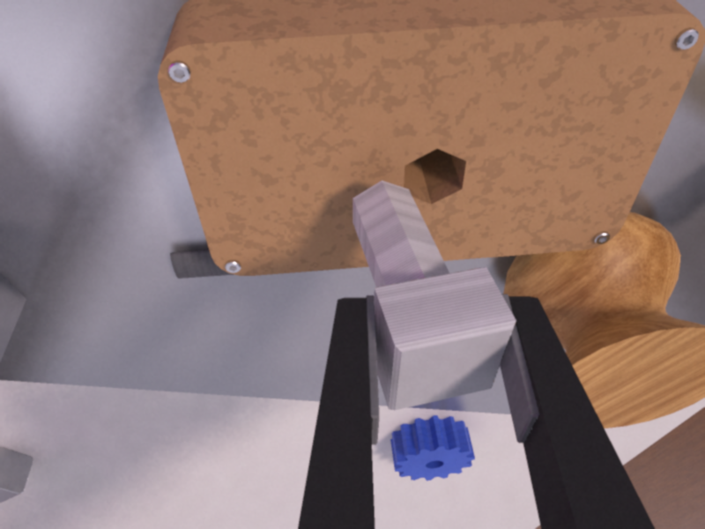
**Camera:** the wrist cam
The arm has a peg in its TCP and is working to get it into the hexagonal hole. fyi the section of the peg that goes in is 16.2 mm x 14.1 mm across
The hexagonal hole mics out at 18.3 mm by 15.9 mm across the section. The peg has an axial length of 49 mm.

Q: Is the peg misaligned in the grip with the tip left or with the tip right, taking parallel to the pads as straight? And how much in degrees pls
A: left, 13°
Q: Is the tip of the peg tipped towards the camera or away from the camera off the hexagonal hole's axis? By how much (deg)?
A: towards, 2°
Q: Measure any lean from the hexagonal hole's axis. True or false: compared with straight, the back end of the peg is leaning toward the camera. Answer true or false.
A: false
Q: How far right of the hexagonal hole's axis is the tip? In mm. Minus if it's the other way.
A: -15
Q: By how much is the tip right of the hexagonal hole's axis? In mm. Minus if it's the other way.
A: -15
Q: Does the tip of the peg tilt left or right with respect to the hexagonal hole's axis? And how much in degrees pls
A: left, 9°
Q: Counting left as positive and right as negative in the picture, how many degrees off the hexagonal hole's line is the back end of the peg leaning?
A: -9°
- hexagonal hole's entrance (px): [434, 177]
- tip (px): [380, 206]
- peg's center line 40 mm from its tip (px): [434, 334]
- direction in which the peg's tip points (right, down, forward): [-0.24, -0.71, 0.66]
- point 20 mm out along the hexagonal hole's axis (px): [449, 230]
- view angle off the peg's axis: 44°
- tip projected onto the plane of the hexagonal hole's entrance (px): [376, 182]
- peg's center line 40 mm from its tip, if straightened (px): [403, 338]
